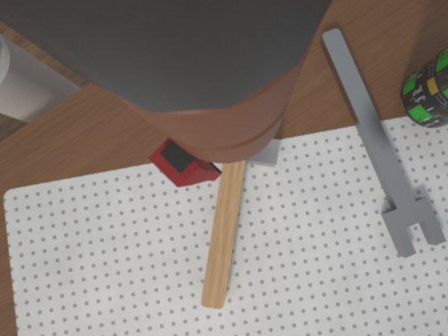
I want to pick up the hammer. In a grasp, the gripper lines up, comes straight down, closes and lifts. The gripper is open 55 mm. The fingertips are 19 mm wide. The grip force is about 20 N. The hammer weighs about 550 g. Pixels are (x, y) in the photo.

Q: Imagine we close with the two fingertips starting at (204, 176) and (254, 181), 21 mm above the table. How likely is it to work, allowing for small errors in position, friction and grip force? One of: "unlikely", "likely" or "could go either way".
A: could go either way
